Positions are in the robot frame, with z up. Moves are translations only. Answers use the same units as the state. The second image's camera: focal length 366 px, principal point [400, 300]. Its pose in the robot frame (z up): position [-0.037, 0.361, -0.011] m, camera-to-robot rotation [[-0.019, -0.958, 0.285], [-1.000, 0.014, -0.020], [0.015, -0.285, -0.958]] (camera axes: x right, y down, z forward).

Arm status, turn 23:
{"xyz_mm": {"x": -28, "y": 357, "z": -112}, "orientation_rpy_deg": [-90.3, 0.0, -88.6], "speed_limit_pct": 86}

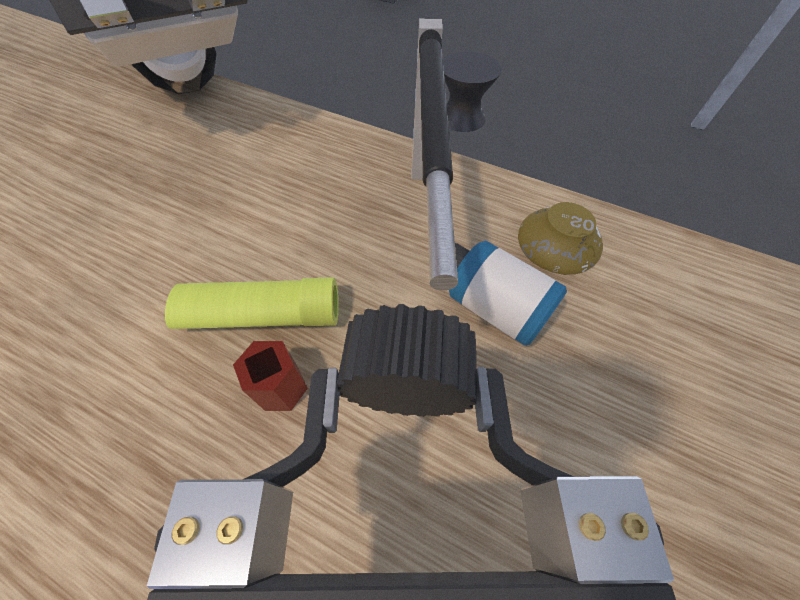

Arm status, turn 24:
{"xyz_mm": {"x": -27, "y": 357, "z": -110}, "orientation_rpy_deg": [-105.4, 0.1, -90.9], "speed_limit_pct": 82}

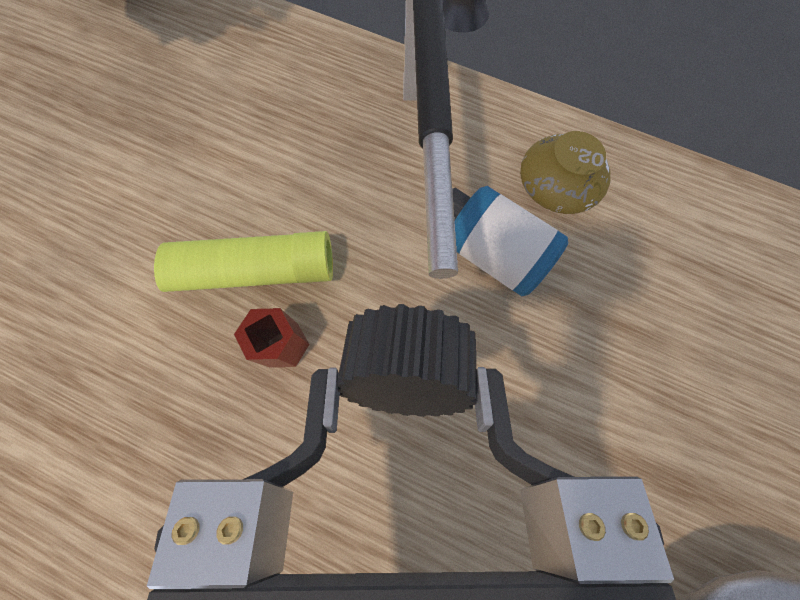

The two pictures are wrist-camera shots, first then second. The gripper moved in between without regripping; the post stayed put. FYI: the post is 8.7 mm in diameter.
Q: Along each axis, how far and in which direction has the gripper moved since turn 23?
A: {"x": 1, "y": 0, "z": 2}
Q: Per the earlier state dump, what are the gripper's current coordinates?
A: {"x": -27, "y": 357, "z": -110}
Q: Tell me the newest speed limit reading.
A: 82%
